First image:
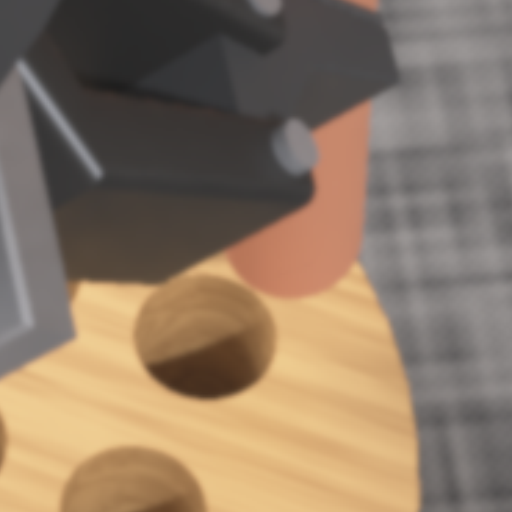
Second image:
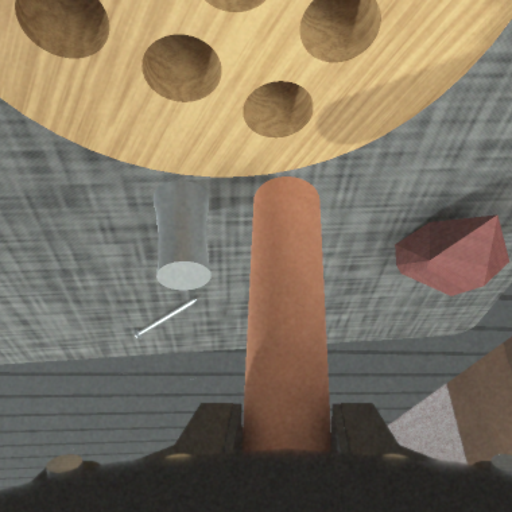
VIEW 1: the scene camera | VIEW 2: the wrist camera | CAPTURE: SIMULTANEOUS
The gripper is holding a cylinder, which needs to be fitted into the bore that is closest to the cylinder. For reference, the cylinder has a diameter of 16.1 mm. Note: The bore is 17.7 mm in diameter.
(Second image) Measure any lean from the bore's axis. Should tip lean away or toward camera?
toward
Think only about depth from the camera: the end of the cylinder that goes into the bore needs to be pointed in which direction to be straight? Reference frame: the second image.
Toward the camera
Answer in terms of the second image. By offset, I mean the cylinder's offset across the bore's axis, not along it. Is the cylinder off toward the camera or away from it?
away
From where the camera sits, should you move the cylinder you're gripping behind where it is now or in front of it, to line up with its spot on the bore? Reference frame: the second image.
In front
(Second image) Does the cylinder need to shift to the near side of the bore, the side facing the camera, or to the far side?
near
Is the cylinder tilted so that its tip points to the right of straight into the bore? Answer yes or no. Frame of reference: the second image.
yes
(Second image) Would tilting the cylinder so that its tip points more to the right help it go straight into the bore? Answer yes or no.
no
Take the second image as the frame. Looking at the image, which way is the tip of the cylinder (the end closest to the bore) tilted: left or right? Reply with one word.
right
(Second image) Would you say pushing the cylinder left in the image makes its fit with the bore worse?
Yes
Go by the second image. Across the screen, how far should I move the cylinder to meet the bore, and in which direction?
1 mm to the right
